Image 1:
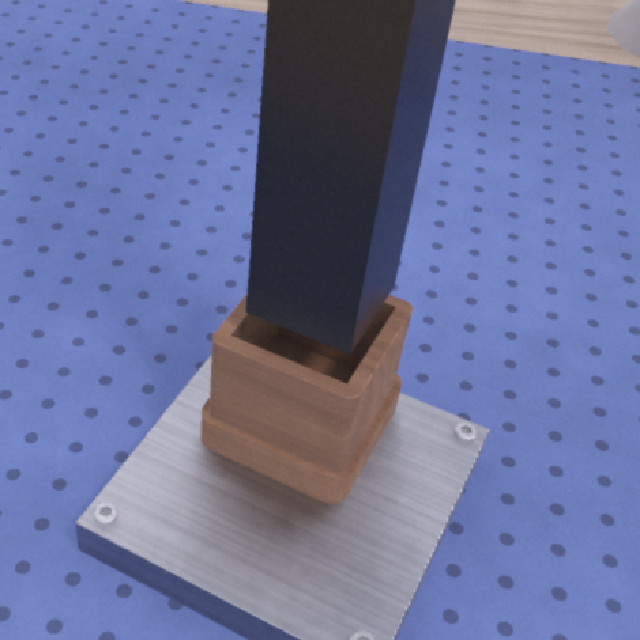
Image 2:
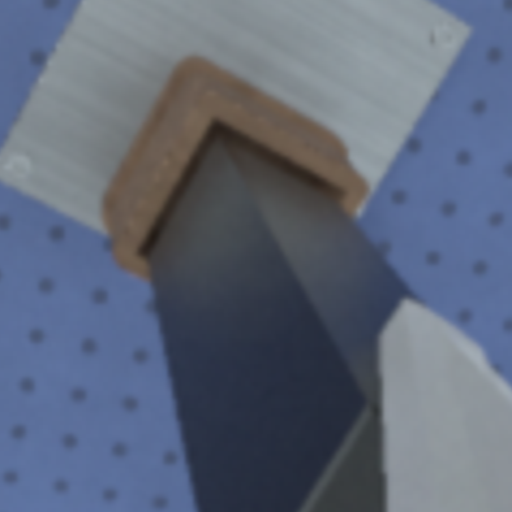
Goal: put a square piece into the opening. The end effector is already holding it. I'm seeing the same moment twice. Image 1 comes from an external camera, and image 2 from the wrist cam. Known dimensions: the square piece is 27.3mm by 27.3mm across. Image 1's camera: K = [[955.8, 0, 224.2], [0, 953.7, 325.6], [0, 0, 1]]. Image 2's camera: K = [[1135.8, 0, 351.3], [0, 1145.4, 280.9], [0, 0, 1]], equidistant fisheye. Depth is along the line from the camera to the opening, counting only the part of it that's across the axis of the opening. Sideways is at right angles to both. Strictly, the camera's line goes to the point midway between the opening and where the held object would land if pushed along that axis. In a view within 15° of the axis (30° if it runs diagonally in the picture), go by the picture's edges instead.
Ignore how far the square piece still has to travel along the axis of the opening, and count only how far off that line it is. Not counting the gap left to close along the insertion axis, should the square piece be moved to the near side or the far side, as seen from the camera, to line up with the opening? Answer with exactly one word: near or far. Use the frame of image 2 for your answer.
far

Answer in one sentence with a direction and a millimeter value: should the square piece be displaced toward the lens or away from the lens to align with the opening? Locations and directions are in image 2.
It should be displaced 0.7 mm away from the lens.

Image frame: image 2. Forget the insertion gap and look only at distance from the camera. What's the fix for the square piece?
Move it away from the camera.

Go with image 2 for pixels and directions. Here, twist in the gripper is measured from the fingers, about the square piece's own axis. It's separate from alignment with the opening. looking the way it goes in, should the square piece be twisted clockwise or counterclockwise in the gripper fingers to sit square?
clockwise

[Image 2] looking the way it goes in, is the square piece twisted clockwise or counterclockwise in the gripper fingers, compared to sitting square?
counterclockwise
